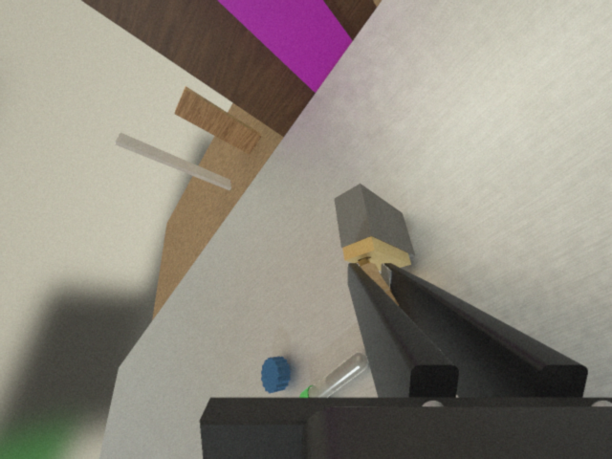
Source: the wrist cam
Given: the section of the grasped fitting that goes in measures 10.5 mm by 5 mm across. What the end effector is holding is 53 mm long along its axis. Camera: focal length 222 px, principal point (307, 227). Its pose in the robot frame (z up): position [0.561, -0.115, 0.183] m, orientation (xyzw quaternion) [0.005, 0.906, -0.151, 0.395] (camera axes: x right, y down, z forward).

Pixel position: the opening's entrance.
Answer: (364, 258)
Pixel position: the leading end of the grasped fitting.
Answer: (361, 262)
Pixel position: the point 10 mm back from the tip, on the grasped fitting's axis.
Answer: (367, 272)
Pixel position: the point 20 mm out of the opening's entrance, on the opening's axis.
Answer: (369, 287)
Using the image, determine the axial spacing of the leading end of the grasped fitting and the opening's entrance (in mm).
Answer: 2.2
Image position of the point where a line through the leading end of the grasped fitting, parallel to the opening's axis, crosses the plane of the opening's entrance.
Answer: (361, 259)
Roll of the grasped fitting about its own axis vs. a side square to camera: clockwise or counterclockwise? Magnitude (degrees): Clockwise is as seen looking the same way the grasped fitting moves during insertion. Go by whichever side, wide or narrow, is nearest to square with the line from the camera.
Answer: Hard to tell from this view: somewhere between 14° clockwise and 17° counterclockwise. A closer look or another angle would help.
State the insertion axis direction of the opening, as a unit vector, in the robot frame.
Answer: [0.25, -0.97, 0.00]
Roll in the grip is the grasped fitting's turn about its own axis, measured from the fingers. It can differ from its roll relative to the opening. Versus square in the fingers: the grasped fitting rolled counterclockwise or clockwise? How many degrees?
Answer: Unclear from this view: probably between 10° counterclockwise and 42° counterclockwise. A closer look or another angle would help.
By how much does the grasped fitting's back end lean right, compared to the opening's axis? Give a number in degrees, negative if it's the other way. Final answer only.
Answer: 14
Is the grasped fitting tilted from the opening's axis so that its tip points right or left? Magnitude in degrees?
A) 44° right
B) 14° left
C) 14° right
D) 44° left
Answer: B
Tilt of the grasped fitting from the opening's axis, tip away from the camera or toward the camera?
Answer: away
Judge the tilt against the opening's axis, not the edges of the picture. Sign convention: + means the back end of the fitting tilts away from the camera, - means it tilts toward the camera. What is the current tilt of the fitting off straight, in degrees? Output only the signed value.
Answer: -25
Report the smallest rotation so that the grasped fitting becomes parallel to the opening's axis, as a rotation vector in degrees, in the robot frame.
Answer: [-13, -3, -25]
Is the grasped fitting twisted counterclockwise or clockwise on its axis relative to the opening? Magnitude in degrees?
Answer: Unclear from this view: somewhere between 31° clockwise and 1° counterclockwise. A closer look or another angle would help.
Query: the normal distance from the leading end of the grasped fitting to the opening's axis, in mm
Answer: 2.3
